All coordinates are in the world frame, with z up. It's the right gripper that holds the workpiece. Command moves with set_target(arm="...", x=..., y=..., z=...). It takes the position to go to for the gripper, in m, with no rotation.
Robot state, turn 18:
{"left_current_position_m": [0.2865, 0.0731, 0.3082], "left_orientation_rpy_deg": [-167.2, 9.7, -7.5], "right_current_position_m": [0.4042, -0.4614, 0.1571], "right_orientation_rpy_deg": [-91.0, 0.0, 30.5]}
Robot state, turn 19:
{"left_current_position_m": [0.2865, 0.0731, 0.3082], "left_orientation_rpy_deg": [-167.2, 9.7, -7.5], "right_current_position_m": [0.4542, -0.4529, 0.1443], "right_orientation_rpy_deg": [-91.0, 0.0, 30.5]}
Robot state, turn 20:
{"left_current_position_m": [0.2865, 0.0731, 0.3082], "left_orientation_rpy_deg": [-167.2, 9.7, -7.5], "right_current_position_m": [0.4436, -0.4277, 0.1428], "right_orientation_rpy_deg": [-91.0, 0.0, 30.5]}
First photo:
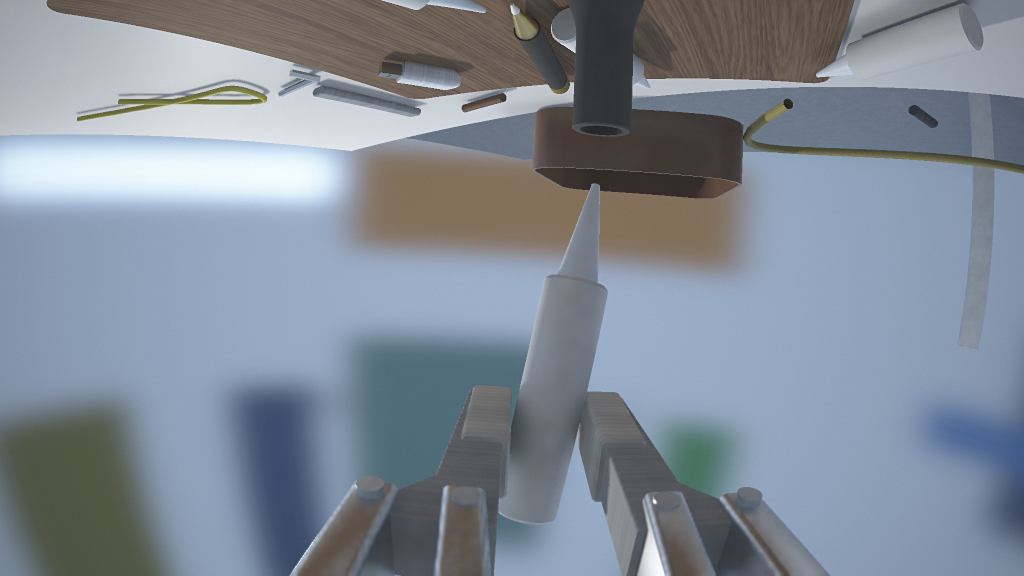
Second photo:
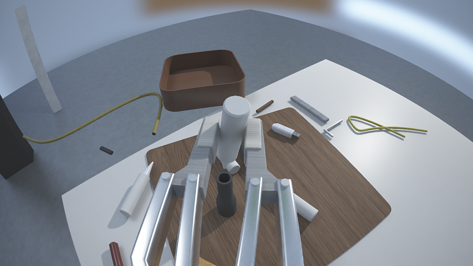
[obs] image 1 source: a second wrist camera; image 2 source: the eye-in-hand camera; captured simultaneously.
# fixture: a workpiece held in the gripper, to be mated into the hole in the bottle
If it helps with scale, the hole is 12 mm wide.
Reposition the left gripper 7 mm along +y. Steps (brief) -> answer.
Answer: Now at [0.2865, 0.0731, 0.3082]
Move by [0.0000, 0.0070, 0.0000]
x: 0.2865 + 0.0000 = 0.2865
y: 0.0731 + 0.0070 = 0.0801
z: 0.3082 + 0.0000 = 0.3082
=> set_target(arm="left", x=0.2865, y=0.0801, z=0.3082)

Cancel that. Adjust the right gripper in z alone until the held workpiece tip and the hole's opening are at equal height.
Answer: set_target(arm="right", x=0.4436, y=-0.4277, z=0.1276)

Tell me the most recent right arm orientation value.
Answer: [-91.0, 0.0, 30.5]

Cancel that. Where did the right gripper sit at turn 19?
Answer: [0.4542, -0.4529, 0.1443]
